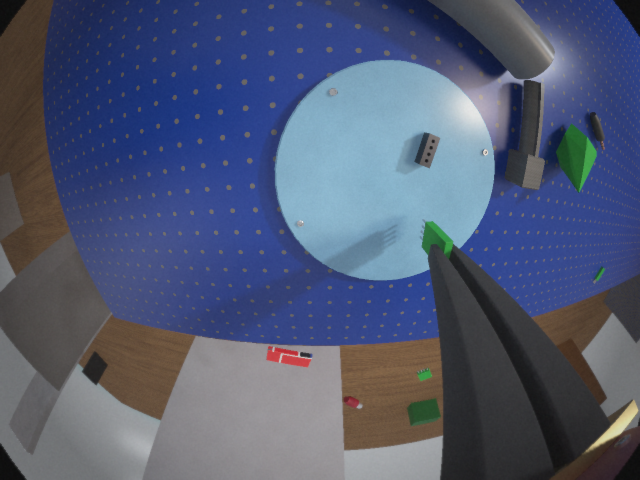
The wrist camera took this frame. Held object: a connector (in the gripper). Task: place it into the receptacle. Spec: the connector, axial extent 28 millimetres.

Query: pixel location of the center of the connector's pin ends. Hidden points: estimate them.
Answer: [421, 228]
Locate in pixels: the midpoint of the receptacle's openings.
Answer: [430, 151]
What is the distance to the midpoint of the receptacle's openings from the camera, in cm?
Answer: 12.2 cm
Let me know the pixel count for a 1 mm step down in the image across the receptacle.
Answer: 2.0
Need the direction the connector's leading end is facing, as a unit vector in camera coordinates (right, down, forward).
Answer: [-0.07, -0.50, 0.86]
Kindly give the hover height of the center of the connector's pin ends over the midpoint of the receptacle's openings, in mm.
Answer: 1.3
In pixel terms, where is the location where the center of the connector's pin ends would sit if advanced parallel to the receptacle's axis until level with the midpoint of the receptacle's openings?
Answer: [421, 227]
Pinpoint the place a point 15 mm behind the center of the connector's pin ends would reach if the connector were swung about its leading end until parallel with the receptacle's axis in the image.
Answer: [432, 242]
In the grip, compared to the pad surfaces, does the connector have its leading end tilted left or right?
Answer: left
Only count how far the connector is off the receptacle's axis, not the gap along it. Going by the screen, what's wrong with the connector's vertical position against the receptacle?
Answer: It's low
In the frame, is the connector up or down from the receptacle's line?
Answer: It's down from the line in the frame.
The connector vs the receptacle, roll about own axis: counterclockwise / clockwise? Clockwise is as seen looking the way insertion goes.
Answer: counterclockwise
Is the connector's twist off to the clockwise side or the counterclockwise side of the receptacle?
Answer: counterclockwise
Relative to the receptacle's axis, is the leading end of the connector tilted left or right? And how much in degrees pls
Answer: 5° left
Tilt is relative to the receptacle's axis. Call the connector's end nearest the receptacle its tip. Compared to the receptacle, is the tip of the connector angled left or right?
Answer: Left.
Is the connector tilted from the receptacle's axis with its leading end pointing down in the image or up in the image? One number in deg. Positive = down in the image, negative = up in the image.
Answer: -1
